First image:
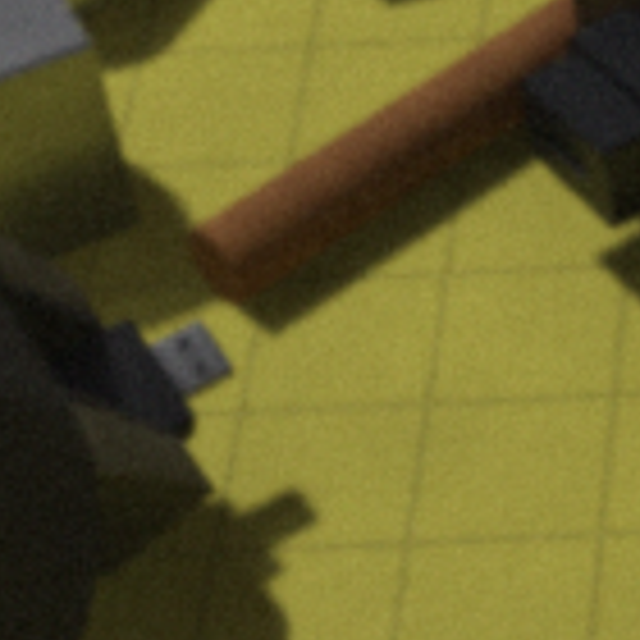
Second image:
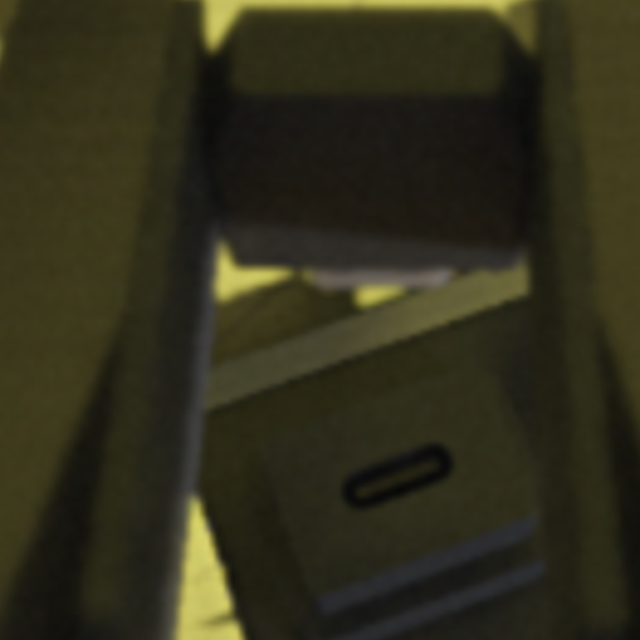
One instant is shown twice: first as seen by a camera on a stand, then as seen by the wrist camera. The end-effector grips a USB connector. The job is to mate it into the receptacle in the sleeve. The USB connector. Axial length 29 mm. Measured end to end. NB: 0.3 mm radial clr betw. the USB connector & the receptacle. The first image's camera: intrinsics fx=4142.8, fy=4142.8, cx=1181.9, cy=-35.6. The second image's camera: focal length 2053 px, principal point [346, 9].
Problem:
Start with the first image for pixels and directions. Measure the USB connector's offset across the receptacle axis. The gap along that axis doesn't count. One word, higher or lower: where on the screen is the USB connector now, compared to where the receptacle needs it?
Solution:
lower
